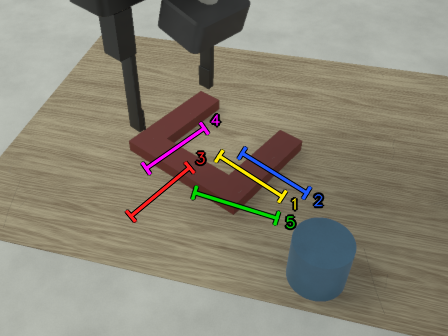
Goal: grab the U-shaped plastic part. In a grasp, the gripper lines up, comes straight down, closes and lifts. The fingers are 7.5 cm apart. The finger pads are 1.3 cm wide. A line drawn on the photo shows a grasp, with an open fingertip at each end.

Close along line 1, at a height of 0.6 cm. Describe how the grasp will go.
It's held firmly, and lifts cleanly.
